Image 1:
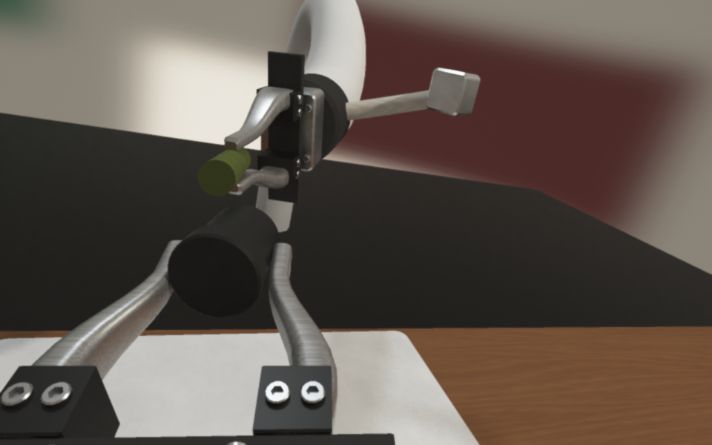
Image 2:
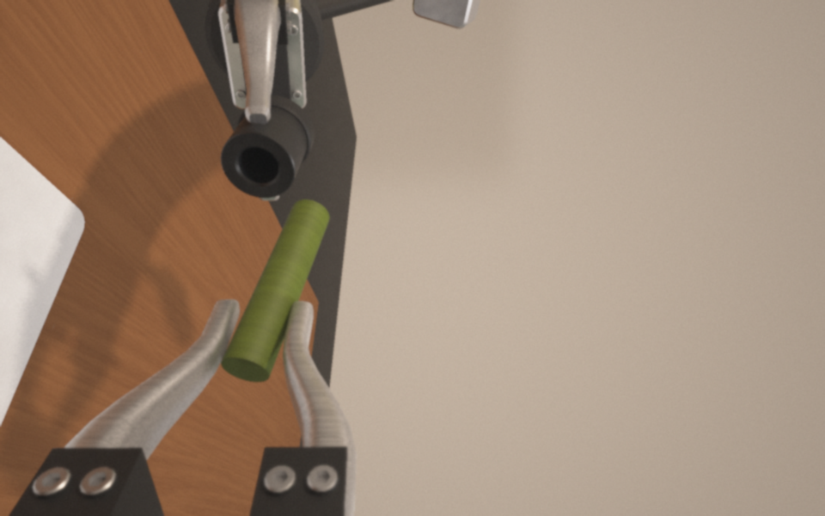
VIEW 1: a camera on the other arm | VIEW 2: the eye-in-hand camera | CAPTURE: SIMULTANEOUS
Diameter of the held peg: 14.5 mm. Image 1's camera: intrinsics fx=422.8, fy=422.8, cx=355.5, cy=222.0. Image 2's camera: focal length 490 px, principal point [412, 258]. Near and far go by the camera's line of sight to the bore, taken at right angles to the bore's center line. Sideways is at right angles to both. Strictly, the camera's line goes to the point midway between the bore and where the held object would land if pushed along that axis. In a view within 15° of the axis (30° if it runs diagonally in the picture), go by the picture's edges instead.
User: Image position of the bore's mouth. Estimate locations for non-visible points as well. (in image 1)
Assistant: [245, 237]
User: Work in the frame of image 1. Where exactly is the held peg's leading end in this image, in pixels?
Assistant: [216, 178]
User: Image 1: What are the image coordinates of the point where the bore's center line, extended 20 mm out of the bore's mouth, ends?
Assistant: [259, 219]
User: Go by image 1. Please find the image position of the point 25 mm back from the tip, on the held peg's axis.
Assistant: [226, 169]
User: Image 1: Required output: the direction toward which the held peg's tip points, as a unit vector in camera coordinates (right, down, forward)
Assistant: [0.15, 0.26, -0.96]
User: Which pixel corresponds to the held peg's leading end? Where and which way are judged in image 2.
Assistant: [310, 213]
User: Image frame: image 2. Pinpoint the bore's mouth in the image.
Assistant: [257, 167]
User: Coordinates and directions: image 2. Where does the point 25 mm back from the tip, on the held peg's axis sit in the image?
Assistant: [290, 263]
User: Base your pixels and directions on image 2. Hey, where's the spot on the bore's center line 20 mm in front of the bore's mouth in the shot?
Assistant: [242, 194]
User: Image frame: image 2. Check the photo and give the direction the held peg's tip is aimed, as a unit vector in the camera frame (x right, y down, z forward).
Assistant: [0.15, -0.74, 0.65]
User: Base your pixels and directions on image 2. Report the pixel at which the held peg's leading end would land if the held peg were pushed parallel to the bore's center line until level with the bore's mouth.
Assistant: [314, 202]
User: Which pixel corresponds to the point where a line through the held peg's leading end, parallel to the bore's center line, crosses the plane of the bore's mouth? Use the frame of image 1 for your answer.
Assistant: [209, 183]
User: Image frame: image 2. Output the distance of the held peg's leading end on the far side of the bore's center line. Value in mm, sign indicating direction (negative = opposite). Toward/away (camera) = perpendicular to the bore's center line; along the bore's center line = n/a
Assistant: 4.4
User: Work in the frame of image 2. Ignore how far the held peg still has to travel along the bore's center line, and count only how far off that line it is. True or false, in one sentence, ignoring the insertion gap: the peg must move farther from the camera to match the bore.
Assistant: False, it must not move farther from the camera.
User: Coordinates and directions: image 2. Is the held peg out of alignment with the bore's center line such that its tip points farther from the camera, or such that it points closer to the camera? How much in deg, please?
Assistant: 13° closer
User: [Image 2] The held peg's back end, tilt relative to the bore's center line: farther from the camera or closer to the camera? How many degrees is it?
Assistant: 13° farther
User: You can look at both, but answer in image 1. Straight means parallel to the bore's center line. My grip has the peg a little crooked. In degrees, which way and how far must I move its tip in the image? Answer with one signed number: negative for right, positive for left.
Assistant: 12°
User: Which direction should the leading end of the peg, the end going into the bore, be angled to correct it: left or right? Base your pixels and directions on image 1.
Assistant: left
